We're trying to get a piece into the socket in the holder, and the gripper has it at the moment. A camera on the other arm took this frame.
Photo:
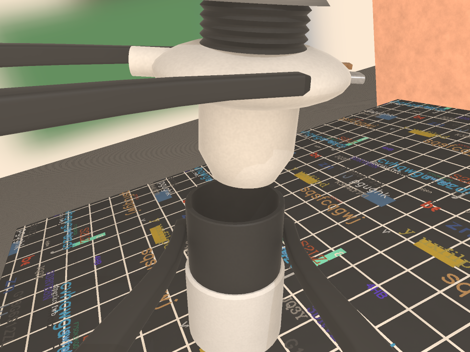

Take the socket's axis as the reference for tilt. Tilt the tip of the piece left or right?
Right
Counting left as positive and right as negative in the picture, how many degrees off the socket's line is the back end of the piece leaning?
-3°
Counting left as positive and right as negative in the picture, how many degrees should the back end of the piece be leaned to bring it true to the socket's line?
3°
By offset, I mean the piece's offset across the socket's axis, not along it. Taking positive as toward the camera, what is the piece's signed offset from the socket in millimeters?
+1 mm
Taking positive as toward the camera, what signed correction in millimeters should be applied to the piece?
-1 mm
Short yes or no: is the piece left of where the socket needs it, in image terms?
No
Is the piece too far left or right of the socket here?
right
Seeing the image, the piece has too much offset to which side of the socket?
The right
